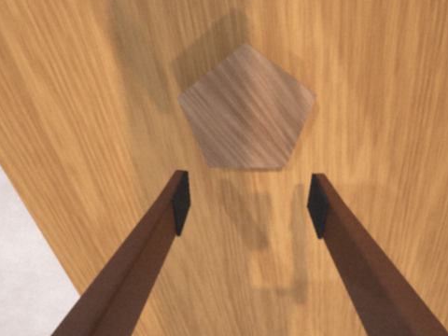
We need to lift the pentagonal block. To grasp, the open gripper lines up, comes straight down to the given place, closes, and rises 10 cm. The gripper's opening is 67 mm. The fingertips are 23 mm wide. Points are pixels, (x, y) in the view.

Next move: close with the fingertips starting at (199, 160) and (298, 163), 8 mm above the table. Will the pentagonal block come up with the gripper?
Yes.
